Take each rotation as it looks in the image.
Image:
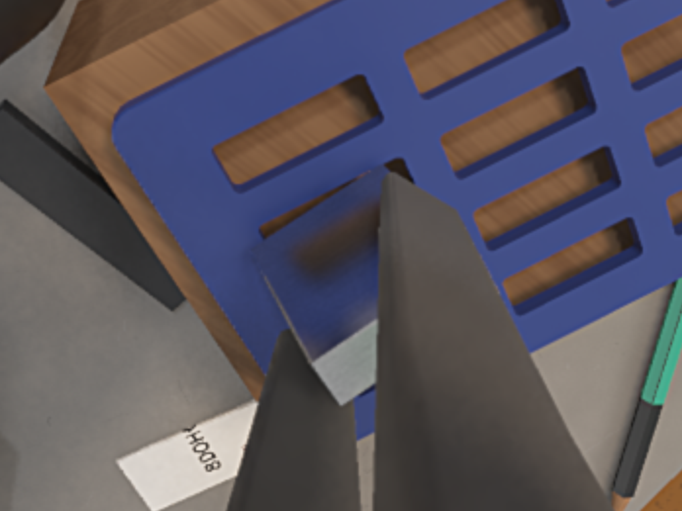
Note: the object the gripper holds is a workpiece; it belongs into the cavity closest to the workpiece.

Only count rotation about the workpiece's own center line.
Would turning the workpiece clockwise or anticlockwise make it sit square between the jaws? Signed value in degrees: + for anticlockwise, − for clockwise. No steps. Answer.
+31
